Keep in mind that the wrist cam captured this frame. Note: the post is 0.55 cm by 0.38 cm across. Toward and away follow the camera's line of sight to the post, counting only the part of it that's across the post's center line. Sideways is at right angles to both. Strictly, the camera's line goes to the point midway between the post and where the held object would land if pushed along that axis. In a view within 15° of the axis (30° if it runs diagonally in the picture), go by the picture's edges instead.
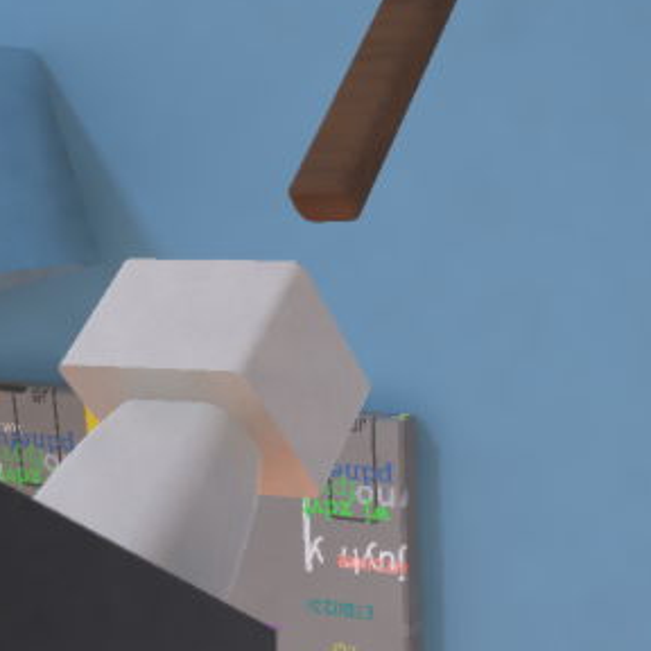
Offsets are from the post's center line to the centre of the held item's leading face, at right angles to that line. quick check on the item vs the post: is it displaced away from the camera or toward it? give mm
toward the camera, 7.3 mm
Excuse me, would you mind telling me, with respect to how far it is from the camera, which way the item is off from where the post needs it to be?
Too near the camera
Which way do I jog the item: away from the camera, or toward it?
away
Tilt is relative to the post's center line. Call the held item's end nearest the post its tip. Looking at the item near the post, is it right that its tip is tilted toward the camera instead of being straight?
Yes
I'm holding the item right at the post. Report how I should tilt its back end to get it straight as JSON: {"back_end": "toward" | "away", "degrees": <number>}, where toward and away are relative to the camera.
{"back_end": "toward", "degrees": 2}
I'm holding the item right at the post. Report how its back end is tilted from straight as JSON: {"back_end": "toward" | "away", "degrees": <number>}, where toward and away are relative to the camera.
{"back_end": "away", "degrees": 2}
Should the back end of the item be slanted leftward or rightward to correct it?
It should be slanted rightward.
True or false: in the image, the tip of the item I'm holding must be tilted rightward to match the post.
False
